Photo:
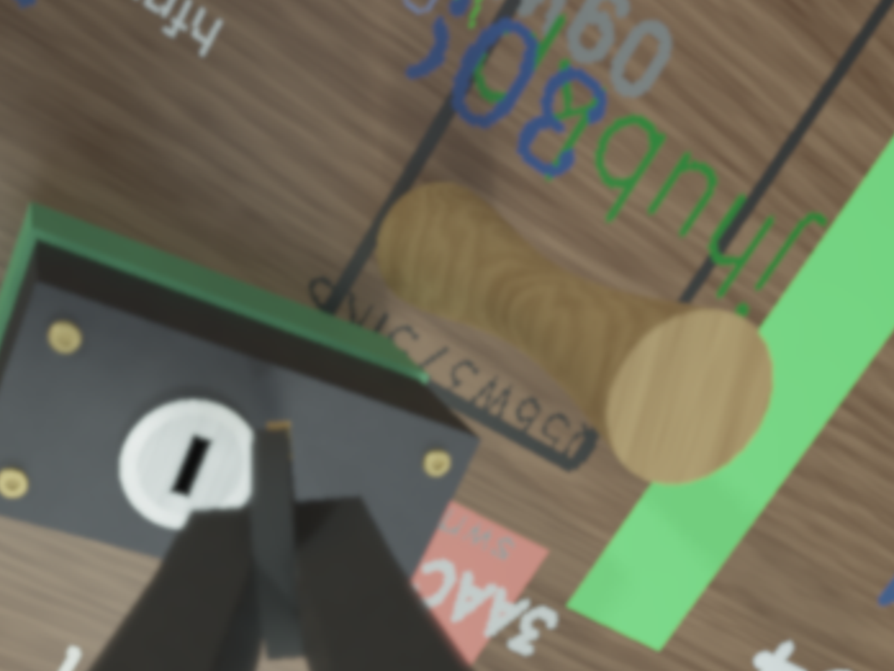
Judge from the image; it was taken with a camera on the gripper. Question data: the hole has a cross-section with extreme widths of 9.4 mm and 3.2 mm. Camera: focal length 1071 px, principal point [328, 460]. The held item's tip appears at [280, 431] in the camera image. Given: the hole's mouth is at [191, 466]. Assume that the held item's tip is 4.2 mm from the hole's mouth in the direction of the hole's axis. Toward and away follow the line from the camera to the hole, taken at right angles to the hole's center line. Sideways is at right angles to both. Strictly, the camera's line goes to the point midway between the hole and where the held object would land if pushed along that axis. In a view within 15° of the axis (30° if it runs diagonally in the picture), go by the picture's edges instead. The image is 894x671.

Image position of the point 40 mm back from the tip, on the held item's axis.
[278, 554]

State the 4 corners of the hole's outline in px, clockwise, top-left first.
[192, 432], [214, 439], [189, 498], [168, 492]

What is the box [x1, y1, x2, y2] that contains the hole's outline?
[168, 432, 214, 498]

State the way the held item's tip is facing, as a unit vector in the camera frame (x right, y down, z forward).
[-0.04, -0.33, 0.94]

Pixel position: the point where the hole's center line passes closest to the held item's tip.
[195, 478]

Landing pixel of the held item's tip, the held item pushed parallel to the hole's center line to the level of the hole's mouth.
[274, 421]

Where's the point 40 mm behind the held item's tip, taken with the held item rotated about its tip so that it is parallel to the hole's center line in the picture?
[361, 571]

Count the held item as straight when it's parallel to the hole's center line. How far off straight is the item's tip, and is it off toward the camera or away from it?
8°, away from the camera

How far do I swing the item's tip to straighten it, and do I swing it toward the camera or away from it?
8°, toward the camera

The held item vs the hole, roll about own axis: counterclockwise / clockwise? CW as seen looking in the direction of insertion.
Counterclockwise

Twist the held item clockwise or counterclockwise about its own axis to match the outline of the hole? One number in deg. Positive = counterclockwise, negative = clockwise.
-28

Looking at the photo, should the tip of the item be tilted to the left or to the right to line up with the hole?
To the left.

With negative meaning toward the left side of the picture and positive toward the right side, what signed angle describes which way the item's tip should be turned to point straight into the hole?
-10°

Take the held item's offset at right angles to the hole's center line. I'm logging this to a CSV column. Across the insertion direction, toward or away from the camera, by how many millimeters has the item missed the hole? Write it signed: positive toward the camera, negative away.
1.0
